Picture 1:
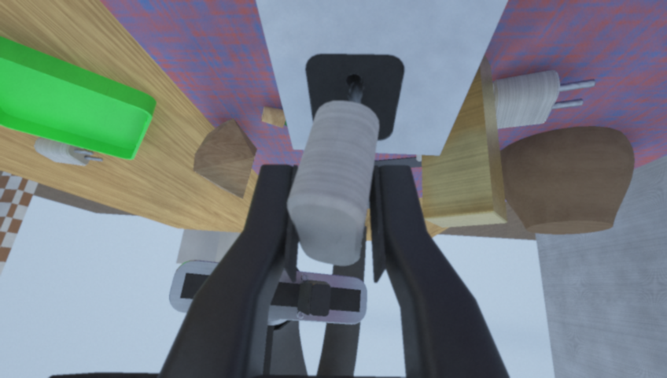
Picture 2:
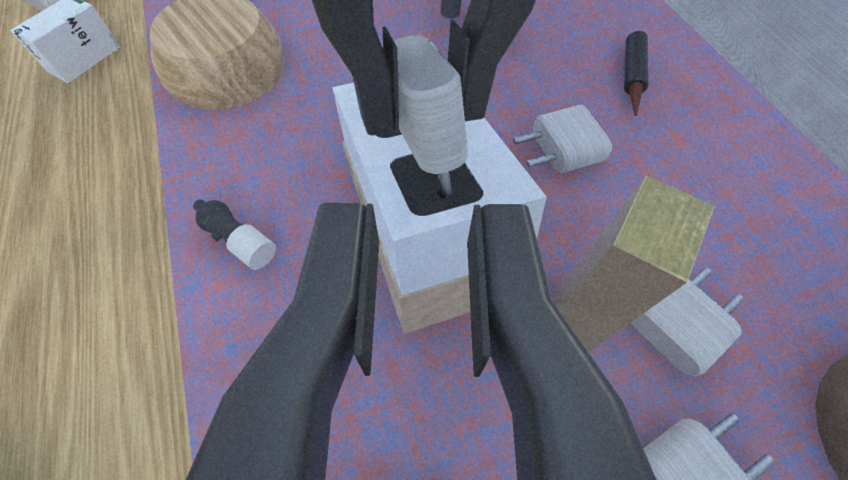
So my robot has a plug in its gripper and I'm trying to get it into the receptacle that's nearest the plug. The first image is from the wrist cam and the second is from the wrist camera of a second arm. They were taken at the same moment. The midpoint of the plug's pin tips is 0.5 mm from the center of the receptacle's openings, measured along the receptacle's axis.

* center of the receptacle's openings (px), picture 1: (353, 104)
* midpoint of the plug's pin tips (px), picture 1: (356, 108)
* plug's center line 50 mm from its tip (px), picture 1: (327, 236)
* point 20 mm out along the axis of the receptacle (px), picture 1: (350, 148)
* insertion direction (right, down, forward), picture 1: [0.09, -0.86, 0.50]
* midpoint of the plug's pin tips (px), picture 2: (438, 178)
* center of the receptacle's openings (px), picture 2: (434, 178)
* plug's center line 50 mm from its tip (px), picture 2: (417, 64)
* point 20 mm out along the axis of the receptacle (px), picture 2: (433, 138)
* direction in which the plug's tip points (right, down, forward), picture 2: [0.17, 0.63, 0.75]
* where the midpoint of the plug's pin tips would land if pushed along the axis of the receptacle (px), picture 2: (438, 179)
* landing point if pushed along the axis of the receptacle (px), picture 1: (356, 107)

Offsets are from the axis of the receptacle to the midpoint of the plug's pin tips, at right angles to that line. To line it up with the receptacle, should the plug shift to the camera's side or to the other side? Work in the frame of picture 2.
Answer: the other side

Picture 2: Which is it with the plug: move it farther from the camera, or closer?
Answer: Move it farther from the camera, 1 mm.

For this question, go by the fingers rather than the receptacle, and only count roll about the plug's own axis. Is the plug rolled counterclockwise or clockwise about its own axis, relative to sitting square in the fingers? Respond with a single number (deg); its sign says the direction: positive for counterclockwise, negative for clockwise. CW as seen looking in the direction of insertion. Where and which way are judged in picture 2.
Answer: 2

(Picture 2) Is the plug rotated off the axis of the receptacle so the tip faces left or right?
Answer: right

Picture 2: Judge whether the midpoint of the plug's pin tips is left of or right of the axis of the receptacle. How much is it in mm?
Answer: right, 2 mm

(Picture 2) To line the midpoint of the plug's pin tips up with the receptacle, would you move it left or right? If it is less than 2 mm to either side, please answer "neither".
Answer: neither

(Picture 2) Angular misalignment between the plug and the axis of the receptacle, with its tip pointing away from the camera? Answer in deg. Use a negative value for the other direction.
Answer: 1

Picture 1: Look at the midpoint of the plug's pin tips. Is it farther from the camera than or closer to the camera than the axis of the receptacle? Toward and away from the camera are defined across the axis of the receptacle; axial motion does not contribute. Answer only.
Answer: farther
